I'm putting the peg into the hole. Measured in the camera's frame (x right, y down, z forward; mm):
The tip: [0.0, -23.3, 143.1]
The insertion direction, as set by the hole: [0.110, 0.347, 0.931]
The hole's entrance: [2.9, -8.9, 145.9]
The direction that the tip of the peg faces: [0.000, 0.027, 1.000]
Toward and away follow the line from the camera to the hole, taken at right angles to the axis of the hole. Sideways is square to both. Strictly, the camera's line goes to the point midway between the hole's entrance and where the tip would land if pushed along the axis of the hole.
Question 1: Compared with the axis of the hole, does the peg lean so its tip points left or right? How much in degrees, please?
2° left
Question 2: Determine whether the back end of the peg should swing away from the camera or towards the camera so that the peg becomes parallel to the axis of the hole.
away
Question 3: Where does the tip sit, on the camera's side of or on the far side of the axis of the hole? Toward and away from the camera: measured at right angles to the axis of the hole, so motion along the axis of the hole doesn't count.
far side
